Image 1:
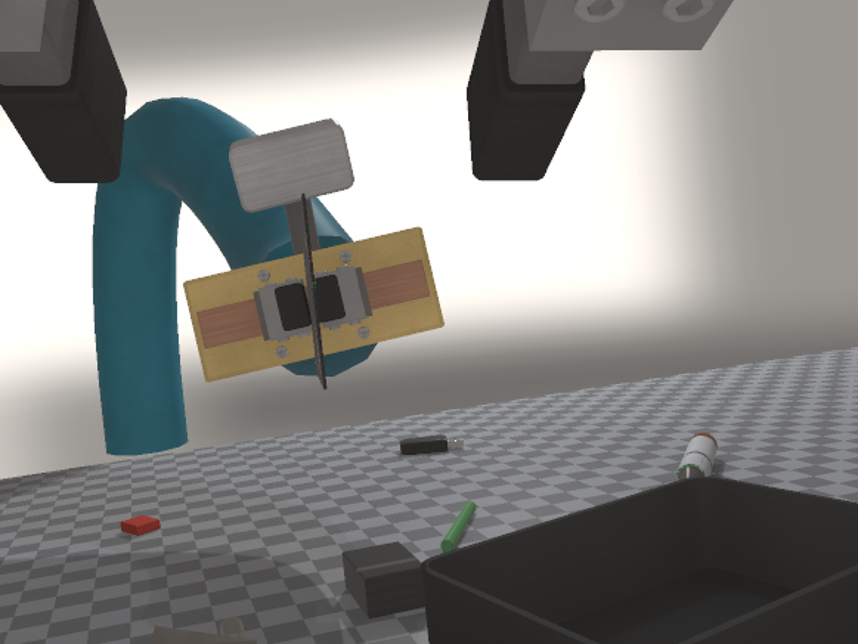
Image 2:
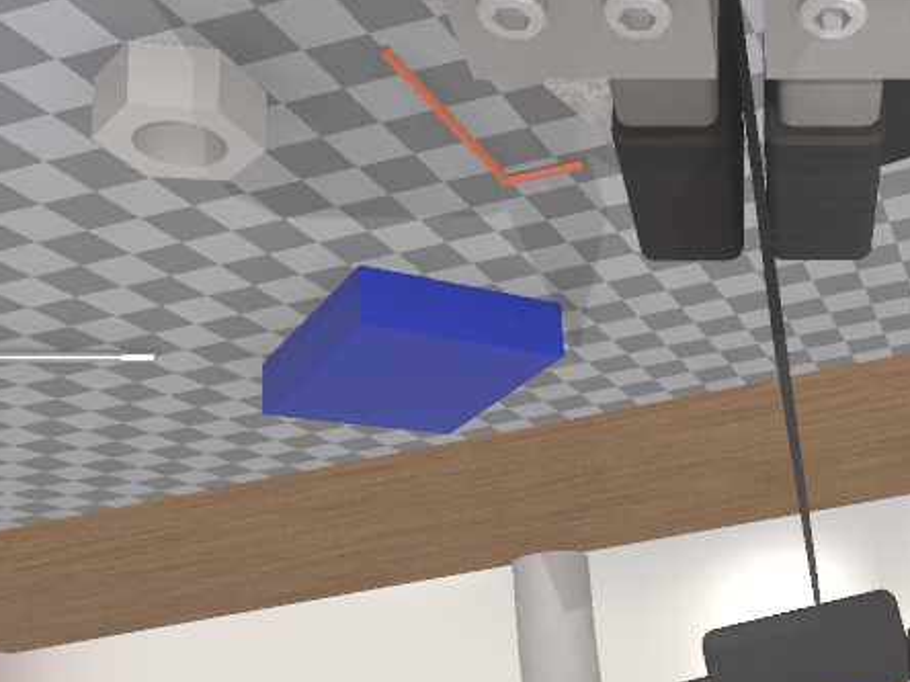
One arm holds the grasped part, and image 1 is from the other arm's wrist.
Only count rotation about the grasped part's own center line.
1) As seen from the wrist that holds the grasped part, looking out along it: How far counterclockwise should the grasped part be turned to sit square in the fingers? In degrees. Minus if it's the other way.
-7

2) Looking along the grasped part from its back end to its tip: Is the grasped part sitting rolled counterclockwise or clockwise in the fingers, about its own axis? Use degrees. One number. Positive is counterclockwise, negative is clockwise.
7

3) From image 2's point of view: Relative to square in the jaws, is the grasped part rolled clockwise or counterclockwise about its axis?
counterclockwise

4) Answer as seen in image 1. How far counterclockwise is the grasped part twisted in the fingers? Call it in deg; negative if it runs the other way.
-7
